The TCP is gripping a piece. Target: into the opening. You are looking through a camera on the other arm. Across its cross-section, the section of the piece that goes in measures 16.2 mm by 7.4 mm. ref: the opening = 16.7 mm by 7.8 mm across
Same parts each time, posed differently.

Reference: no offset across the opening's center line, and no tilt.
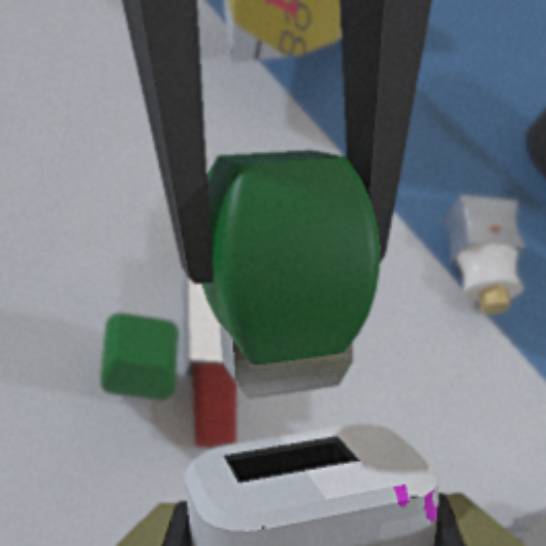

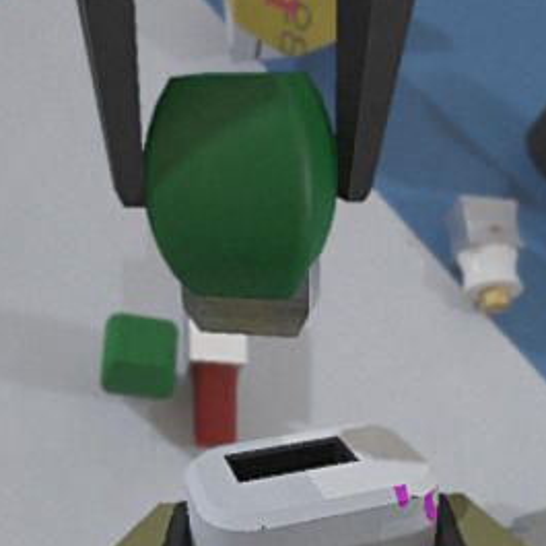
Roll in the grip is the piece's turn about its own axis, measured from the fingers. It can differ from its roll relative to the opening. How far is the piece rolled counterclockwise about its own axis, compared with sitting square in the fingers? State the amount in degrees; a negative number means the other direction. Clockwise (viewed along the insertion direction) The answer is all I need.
-30

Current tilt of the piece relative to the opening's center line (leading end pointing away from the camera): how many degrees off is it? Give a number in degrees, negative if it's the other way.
2

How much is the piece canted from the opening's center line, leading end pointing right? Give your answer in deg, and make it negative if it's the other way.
-1

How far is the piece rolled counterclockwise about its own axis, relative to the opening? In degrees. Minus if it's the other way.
-31
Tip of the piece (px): [254, 327]
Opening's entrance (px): [290, 458]
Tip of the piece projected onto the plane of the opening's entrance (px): [262, 462]
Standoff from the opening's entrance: 2.0 cm

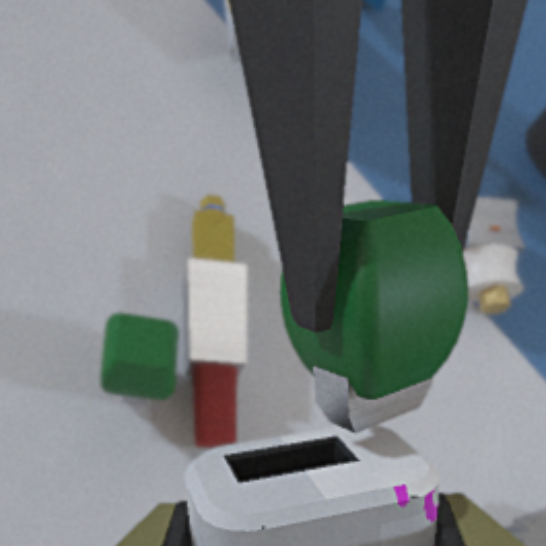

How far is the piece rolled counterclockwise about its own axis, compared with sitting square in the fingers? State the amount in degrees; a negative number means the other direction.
0

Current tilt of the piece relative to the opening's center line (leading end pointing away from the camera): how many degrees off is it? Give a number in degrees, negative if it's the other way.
0

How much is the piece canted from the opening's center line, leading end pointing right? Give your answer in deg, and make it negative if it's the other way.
2

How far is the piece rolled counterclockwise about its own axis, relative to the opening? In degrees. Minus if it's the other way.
19
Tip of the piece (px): [375, 415]
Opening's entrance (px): [290, 458]
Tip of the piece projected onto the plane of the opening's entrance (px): [374, 440]
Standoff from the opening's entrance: 0.4 cm

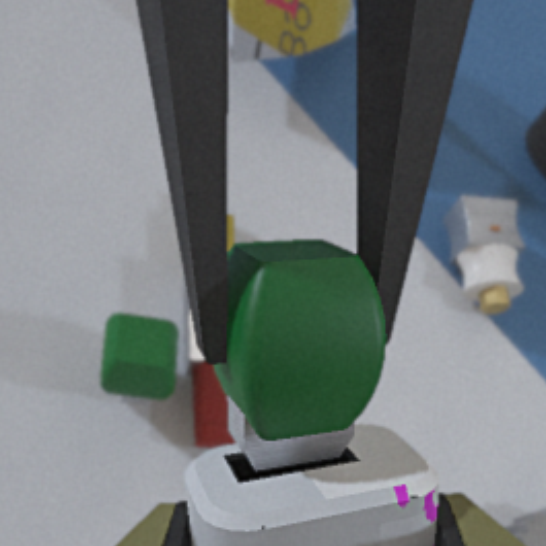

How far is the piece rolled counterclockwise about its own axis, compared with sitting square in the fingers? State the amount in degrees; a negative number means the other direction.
3

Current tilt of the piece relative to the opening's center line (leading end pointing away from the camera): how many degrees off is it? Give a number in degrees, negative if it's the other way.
-1

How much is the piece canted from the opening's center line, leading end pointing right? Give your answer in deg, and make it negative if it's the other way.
-3

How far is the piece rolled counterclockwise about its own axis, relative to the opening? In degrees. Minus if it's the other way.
3
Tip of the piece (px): [291, 455]
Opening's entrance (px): [290, 458]
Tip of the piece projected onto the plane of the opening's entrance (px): [291, 457]
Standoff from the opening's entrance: 0.0 cm

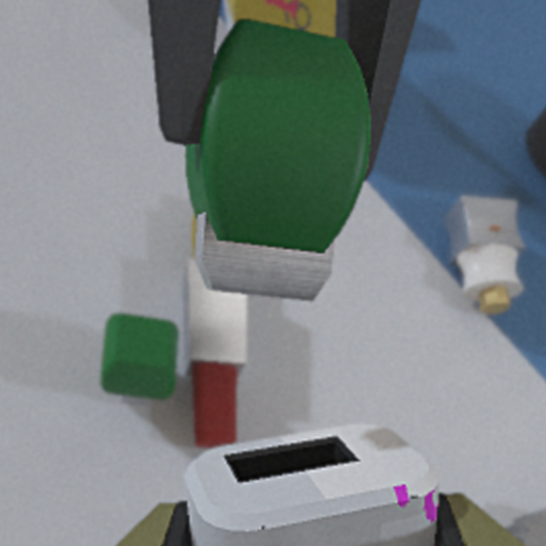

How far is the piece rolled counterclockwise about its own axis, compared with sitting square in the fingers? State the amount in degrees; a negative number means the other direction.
-22

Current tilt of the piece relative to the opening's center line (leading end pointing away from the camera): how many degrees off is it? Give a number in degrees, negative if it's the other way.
-13

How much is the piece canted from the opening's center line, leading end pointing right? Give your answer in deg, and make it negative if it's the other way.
-8

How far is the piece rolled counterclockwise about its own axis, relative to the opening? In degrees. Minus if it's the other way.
-4
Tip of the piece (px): [259, 295]
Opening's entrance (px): [290, 458]
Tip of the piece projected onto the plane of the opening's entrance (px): [268, 459]
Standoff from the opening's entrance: 2.4 cm

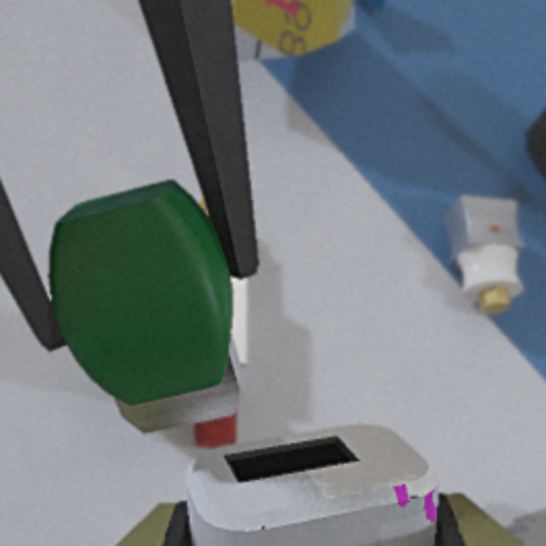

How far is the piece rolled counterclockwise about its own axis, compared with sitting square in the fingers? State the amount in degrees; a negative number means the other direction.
-26

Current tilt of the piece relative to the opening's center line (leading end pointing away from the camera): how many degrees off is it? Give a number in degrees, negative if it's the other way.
2

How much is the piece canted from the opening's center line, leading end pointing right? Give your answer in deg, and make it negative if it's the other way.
12

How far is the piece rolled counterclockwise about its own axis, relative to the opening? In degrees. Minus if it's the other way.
-17
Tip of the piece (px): [191, 414]
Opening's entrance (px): [290, 458]
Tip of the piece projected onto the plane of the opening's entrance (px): [196, 465]
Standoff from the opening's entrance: 0.8 cm

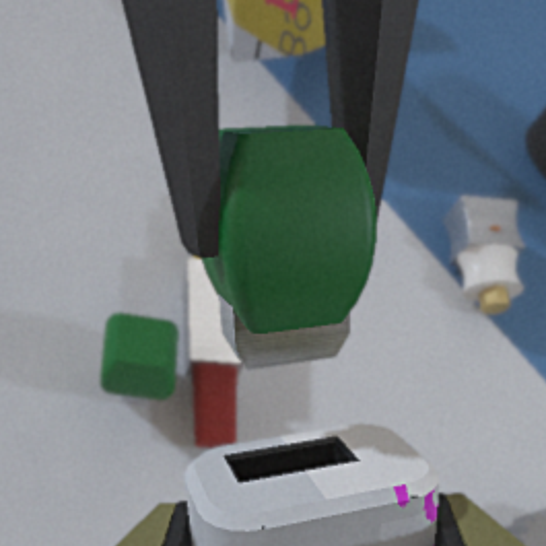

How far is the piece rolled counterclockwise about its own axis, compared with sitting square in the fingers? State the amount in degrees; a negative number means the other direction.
-13

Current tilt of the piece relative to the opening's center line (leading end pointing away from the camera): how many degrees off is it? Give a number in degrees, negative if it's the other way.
0

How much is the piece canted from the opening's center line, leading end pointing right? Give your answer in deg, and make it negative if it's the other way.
0

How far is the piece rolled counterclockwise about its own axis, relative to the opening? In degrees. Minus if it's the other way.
1
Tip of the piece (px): [286, 357]
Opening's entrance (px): [290, 458]
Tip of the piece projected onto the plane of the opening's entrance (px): [289, 446]
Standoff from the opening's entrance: 1.4 cm

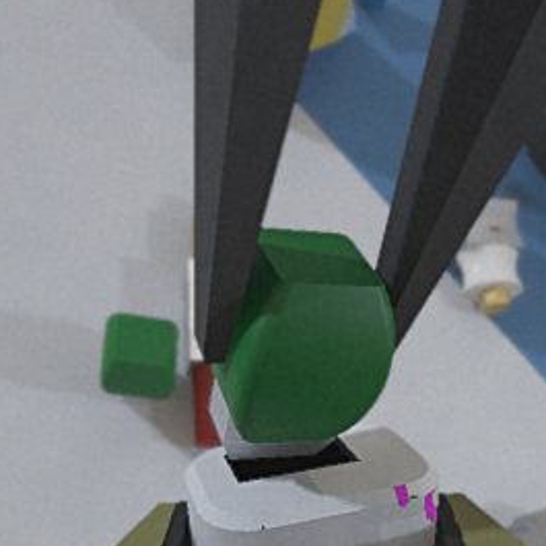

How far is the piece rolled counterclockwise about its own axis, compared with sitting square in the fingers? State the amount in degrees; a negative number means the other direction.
0

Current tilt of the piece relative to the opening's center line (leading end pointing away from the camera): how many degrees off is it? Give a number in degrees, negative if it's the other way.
15

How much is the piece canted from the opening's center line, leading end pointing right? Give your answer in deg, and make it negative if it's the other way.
-14

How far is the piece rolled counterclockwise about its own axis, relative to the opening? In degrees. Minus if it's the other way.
2
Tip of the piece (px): [267, 443]
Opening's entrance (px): [290, 458]
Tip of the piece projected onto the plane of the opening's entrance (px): [268, 461]
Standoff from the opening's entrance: 0.3 cm
